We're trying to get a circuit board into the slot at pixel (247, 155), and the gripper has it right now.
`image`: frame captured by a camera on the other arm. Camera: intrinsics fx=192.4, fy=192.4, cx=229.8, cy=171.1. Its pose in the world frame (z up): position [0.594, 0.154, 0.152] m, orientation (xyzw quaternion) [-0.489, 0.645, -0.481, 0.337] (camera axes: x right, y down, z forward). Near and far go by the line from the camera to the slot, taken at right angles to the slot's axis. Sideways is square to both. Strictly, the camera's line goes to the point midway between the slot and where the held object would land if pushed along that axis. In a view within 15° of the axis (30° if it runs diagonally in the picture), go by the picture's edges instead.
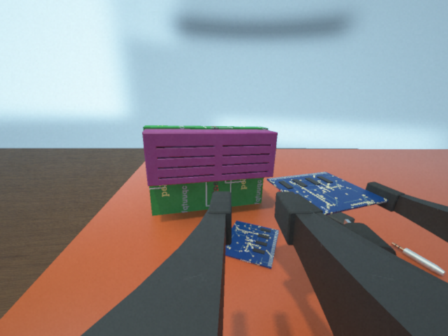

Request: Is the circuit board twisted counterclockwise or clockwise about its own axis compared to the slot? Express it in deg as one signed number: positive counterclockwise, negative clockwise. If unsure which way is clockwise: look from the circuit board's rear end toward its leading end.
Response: +1

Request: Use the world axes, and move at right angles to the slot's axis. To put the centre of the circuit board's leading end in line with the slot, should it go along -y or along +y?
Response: +y
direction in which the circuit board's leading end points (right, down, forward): [-0.35, -0.35, 0.87]

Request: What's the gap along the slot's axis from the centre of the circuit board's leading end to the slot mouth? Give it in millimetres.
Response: Hard to tell at this size: roughly 68 to 95 mm. A closer look would help.

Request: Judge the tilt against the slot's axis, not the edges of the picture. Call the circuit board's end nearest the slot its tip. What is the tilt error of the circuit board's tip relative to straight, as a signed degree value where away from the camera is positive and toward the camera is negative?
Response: -5°

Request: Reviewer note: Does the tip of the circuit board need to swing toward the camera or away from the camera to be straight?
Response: The tip needs to swing 5° away from the camera.

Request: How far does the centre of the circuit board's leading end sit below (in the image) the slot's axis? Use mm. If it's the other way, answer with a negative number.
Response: -7.9

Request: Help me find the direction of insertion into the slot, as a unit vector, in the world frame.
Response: [1.00, 0.00, 0.00]
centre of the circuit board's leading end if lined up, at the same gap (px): [283, 177]
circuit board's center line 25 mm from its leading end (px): [317, 186]
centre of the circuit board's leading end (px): [297, 175]

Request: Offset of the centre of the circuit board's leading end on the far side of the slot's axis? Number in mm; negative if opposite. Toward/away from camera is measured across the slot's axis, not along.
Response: +14.0

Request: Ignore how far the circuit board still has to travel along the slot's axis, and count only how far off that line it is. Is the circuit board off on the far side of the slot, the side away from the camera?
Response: Yes

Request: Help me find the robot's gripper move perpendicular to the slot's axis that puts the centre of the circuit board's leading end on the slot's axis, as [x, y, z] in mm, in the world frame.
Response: [0.0, 16.0, -0.3]
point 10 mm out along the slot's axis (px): [250, 156]
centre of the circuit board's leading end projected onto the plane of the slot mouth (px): [258, 154]

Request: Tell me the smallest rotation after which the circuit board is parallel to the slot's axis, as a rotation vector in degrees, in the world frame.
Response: [0, 3, -4]
